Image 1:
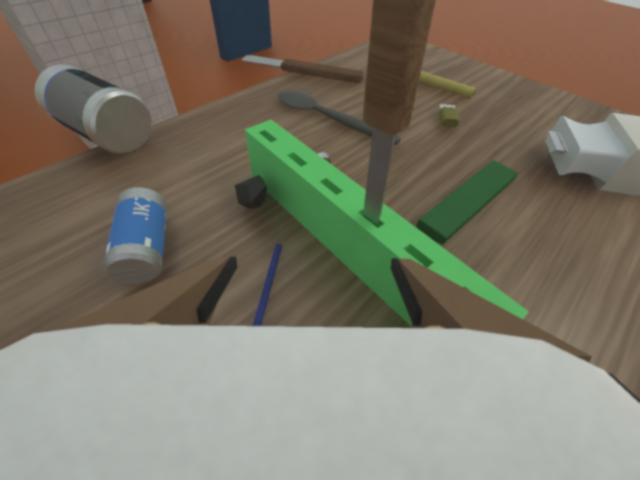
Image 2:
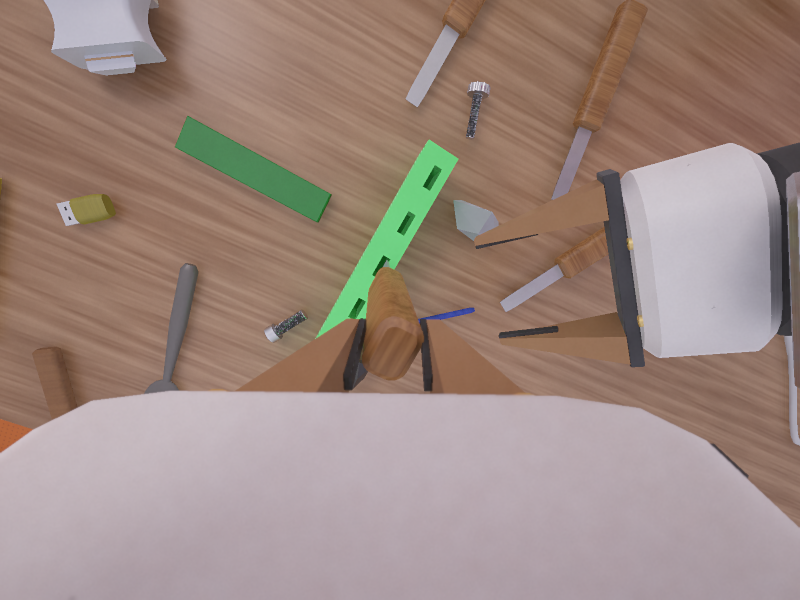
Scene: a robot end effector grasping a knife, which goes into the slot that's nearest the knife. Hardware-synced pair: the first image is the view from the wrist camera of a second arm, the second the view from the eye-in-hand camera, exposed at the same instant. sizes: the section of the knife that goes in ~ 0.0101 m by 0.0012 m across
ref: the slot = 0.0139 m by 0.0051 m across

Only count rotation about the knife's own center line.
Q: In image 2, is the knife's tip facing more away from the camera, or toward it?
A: away
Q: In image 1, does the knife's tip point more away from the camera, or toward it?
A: away
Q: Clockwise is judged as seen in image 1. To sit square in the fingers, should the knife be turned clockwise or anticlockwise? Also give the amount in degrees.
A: anticlockwise, 28°
